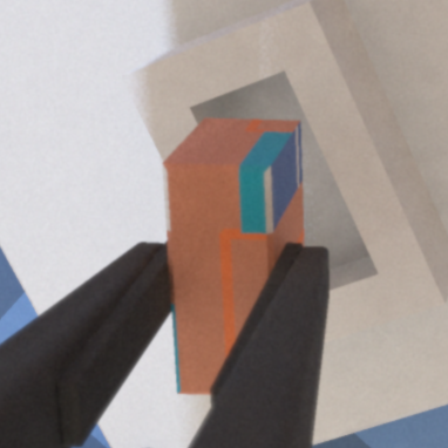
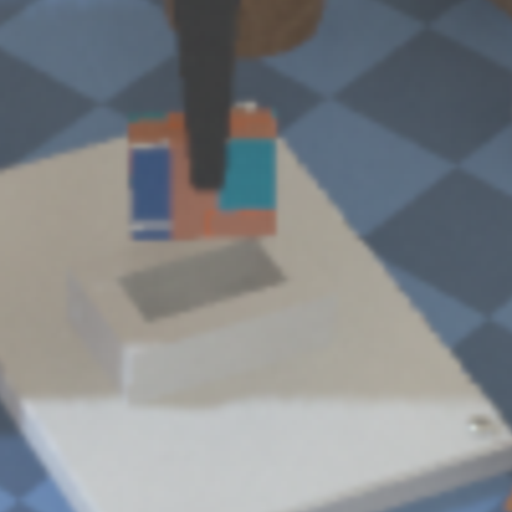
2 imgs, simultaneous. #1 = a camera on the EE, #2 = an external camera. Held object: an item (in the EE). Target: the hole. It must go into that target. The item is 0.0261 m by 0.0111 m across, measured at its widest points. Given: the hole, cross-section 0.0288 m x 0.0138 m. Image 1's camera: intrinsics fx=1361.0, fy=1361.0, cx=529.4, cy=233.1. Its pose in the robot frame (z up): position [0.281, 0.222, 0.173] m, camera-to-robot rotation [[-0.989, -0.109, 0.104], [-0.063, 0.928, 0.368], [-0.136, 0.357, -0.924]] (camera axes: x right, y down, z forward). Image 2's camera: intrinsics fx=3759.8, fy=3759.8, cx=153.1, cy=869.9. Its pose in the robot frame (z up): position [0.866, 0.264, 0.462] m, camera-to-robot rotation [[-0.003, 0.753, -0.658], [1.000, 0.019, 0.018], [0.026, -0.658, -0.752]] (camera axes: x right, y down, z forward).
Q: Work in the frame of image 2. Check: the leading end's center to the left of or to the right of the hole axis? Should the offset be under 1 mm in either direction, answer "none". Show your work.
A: Leading end at (203,224), hole at (202,279)
Gap along the axis ≈ 12.4 mm
Pushed straight in, it lands at (200,277)
Its miss has a component of 1.6 px left
Scale that way ≈ 5.45 px/mm
Offset = 1.6 / 5.45 = 0.3 mm
Answer: none

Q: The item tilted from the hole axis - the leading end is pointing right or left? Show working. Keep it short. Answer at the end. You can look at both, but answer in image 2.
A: Leading end at (203,224)
10 mm back along its center line: (202,176)
If it were straight, that would be at (205,180)
The difference has a component of 2.9 px left
At about 5.58 px/mm, that's 2.9 / 5.58 = 0.5 mm
Its rear end leans asin(0.5 / 10) = 3° that way, so its leading end points right
Answer: Right

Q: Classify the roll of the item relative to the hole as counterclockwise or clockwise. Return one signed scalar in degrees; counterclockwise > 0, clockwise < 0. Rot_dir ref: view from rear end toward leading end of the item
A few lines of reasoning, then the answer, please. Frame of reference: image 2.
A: Across its leading end, its midline runs from (134,226) to (271,221)
Matched to the hole, that would run from (140,241) to (264,207)
So it's rolled about 23° clockwise
Answer: -23

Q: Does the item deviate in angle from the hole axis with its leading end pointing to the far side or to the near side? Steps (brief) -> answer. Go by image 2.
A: Leading end at (203,224)
10 mm back along its center line: (202,176)
If it were straight, that would be at (205,180)
The difference has a component of 4.5 px to the far side
At about 3.52 px/mm, that's 4.5 / 3.52 = 1.3 mm
Its rear end leans asin(1.3 / 10) = 7° that way, so its leading end points to the near side
Answer: Near side

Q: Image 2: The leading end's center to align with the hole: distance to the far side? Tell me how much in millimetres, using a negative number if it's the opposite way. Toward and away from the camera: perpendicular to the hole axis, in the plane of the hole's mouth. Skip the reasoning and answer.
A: -0.5

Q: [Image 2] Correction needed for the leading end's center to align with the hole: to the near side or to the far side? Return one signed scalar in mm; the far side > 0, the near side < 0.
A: -0.5
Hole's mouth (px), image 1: (285,191)
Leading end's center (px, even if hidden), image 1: (258,224)
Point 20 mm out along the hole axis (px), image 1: (232,249)
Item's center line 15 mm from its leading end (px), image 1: (231,268)
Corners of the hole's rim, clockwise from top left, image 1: (189,107), (284,70), (378,274), (286,305)
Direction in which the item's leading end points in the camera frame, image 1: [0.00, -0.32, 0.95]
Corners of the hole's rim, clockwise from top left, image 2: (115,277), (255,237), (288,281), (147,323)
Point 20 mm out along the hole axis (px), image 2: (206,193)
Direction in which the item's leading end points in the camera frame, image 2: [0.02, 0.75, 0.66]
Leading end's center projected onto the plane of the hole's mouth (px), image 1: (289,190)

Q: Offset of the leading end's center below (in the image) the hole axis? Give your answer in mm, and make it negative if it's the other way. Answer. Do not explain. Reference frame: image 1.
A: -0.2
